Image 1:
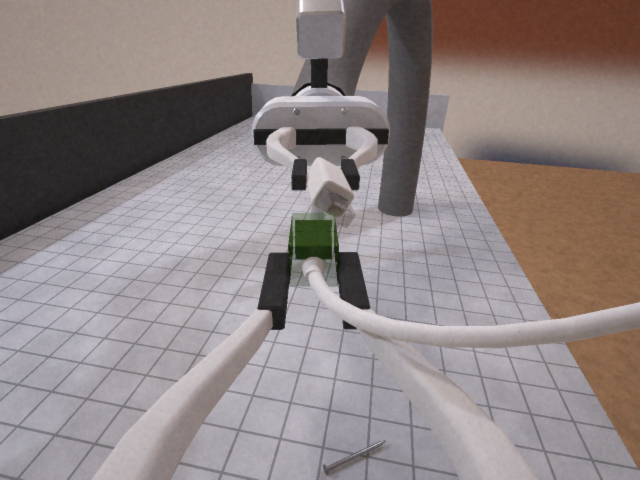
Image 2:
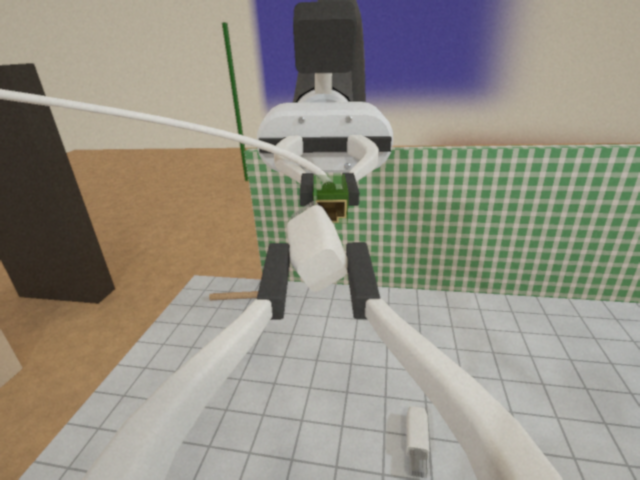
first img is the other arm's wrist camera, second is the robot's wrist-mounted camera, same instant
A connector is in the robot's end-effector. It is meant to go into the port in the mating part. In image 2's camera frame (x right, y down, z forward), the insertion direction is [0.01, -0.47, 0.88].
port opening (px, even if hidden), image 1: (313, 230)
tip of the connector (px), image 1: (339, 216)
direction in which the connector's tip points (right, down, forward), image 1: [0.11, 0.51, -0.85]
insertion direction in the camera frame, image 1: [0.00, 0.45, -0.89]
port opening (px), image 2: (330, 209)
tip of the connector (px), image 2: (307, 213)
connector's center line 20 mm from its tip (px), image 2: (312, 232)
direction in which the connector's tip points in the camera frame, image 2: [-0.10, -0.40, 0.91]
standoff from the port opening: 8.7 mm
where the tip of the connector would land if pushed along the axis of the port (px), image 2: (307, 205)
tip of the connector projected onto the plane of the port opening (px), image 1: (340, 225)
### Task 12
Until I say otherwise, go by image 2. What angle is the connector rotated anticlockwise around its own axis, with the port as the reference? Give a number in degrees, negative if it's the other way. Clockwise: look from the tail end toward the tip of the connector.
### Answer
31
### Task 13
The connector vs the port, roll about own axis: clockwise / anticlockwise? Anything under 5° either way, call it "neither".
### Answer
anticlockwise
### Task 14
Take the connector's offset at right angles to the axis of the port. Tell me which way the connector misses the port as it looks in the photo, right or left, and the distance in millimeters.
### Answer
Left, 10.1 millimeters
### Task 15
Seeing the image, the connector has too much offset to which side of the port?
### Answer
The left
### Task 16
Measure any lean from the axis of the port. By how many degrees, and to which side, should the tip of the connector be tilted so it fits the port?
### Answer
6° to the right
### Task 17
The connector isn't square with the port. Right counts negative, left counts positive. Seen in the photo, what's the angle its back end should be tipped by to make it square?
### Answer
6°
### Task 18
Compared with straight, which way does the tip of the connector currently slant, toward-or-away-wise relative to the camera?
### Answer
Away from the camera
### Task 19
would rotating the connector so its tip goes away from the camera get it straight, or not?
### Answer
no
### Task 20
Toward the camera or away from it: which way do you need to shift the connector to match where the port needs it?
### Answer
Away
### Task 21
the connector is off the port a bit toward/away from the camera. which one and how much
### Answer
toward, 2.1 mm
